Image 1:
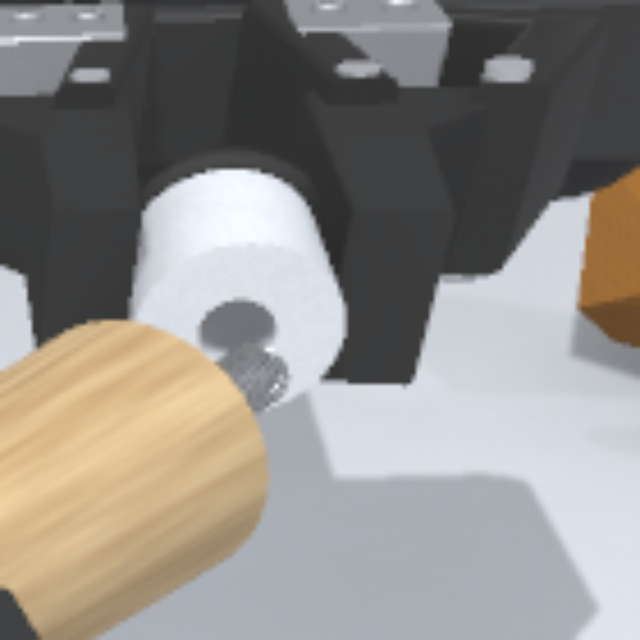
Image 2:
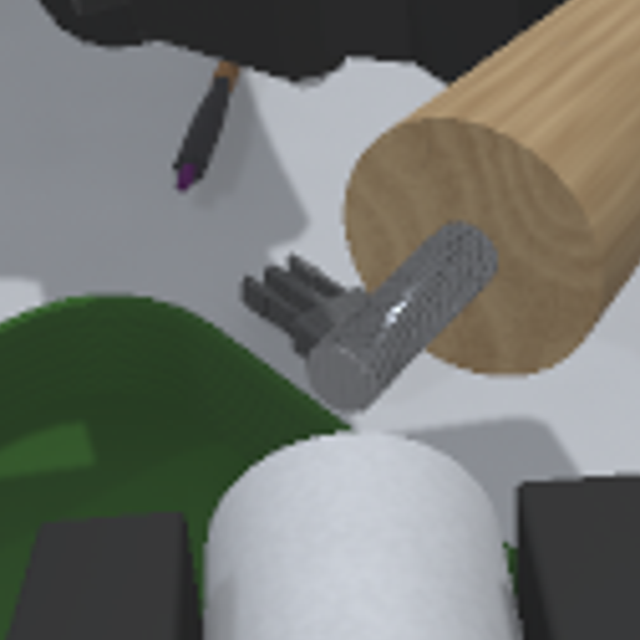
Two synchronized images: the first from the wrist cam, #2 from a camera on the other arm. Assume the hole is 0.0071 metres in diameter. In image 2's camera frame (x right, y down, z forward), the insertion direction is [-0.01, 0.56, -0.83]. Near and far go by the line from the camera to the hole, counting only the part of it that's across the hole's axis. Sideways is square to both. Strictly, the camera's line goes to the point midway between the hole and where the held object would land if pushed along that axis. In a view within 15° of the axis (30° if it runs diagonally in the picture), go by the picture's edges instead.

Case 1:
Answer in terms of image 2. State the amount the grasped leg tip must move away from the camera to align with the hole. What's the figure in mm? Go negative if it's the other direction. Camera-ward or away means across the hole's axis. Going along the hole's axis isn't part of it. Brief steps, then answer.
Image 2: tip at x=337, y=380, hole at x=353, y=553
Image 1: tip at x=258, y=373, hole at x=236, y=331
Let g be the gap along the axis, d the offset away from image 2's camera, and s the offset to the right in image 2
s ≈ -0.1 mm
In image 2 it looks 12.4 mm out along the axis: 0.64 g - 0.77 d = 12.4
In image 1 it looks 4.1 mm out along the axis: 0.45 g + 0.85 d - 0.27 s = 4.1
Solving: g = 15.4 mm, d = -3.3 mm
Answer: 3.3

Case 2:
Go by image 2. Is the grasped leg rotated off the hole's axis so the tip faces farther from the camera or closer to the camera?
farther

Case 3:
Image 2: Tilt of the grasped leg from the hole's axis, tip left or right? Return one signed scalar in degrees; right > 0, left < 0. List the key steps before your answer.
Tip at x=337, y=380
50 mm back along its center line: x=623, y=97
If it were straight, that would be at x=313, y=100
The difference has a component of 301.0 px right
At about 10.53 px/mm, that's 301.0 / 10.53 = 28.6 mm
Its tail end leans asin(28.6 / 50) = 35° that way, so its tip points left
Answer: -35

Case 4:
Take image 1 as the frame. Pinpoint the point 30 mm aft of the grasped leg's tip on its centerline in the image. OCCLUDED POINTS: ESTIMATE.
x=58, y=495

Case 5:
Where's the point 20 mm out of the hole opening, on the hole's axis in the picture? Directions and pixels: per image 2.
x=338, y=383

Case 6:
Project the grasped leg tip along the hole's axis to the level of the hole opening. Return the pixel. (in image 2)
x=348, y=513

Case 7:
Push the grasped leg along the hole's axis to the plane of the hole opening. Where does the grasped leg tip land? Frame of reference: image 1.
x=242, y=302

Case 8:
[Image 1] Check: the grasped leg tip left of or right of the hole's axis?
right

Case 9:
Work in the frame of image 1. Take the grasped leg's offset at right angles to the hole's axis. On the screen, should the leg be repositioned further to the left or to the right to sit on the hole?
It should be repositioned further to the left.
